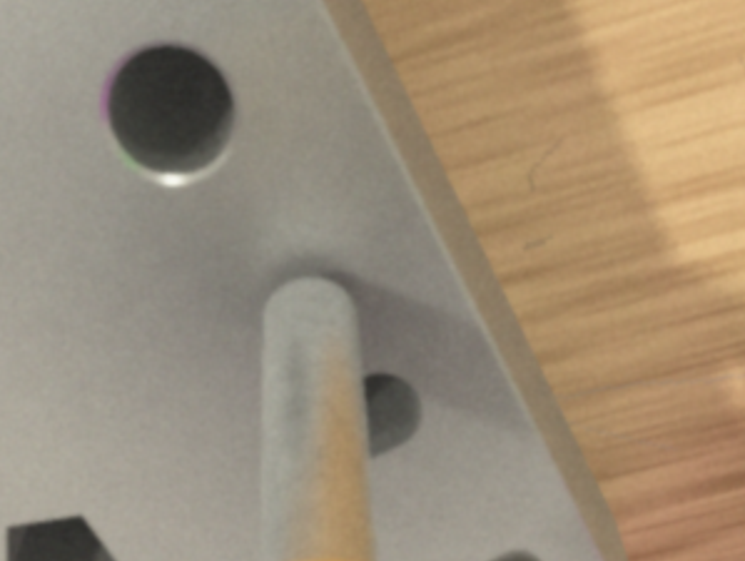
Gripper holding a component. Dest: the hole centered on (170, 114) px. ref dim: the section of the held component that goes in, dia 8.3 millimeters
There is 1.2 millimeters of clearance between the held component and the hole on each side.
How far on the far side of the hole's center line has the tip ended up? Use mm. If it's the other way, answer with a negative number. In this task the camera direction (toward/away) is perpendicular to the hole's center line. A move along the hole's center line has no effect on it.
15.0
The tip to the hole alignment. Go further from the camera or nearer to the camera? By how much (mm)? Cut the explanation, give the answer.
nearer, 15.0 mm
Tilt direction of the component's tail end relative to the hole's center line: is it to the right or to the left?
right
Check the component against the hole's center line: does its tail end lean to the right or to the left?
right
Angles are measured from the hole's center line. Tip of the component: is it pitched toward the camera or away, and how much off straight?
Toward, 5°
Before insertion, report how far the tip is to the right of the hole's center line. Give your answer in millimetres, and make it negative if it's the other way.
14.4
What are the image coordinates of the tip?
(310, 320)
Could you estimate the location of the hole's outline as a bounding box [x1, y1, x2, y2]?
[106, 47, 234, 177]
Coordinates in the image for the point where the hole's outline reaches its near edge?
(177, 48)
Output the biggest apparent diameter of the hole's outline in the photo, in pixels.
134 px
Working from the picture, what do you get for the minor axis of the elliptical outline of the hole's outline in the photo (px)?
124 px
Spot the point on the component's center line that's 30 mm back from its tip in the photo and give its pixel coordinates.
(318, 522)
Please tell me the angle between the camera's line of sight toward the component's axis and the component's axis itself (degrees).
29 deg
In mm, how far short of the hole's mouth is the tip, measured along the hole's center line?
2.8 mm
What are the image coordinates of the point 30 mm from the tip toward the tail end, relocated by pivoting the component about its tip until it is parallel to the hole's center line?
(306, 489)
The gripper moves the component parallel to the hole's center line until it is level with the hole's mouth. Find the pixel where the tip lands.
(310, 307)
